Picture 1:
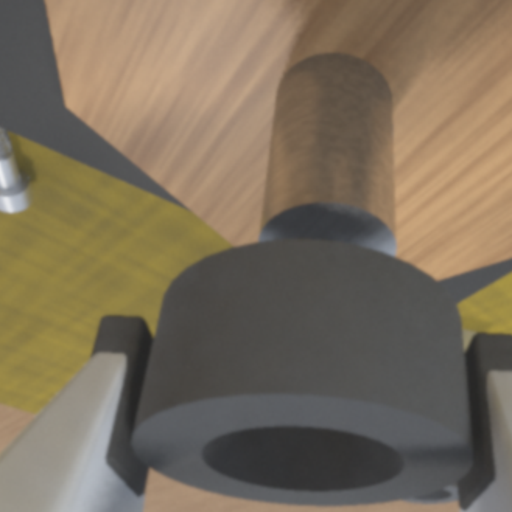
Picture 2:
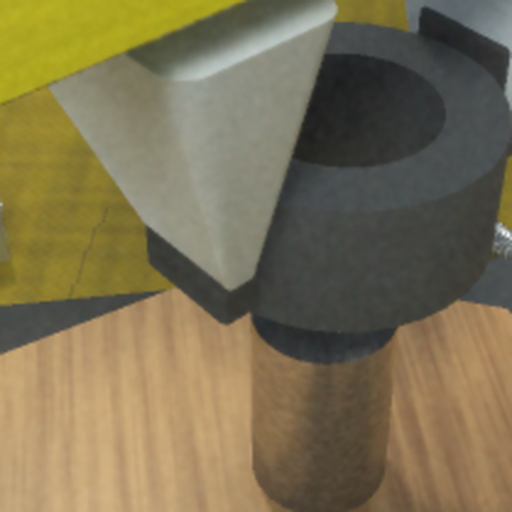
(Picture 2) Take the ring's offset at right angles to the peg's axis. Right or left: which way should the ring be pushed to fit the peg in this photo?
It should be pushed to the left.
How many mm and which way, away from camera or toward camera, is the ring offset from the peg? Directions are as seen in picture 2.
1 mm away from the camera.
